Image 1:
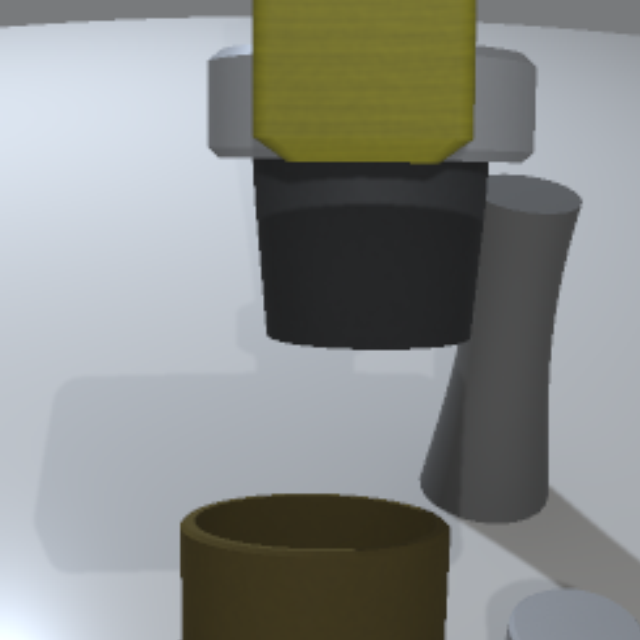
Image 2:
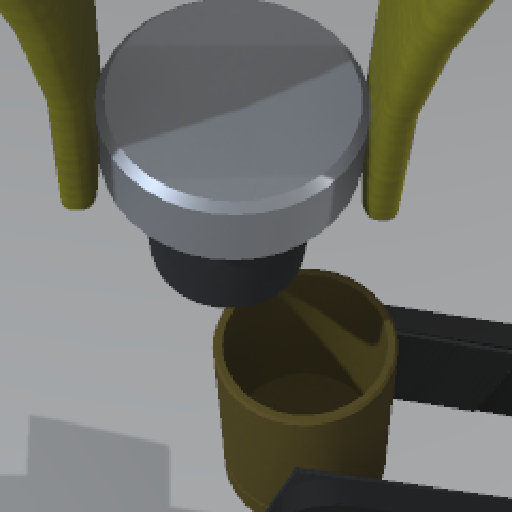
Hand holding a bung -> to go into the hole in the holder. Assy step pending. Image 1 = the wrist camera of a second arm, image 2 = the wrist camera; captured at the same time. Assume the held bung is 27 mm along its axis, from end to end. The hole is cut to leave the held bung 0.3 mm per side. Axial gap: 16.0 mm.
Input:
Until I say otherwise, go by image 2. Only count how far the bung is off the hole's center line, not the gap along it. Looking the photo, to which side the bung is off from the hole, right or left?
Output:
Left

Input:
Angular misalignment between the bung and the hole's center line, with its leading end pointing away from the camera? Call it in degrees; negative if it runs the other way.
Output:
+1

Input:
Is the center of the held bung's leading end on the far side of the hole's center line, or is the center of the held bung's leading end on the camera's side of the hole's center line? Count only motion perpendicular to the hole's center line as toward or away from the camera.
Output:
far side
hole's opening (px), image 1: (315, 519)
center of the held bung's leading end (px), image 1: (368, 334)
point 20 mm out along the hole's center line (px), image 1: (320, 295)
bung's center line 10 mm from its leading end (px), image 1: (369, 228)
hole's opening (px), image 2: (304, 343)
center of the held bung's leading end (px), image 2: (228, 242)
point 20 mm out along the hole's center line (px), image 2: (304, 252)
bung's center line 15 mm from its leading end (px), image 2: (230, 165)
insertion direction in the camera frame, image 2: [0.06, 0.45, 0.89]
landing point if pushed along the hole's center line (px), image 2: (233, 314)
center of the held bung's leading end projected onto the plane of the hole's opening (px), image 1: (363, 499)

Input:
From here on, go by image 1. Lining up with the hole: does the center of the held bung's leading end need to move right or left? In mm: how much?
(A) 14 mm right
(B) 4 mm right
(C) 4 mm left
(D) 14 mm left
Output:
C

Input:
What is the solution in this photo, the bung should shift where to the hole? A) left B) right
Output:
A

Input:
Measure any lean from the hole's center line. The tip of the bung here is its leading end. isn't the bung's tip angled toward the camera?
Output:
no

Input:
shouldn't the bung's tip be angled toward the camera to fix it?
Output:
yes
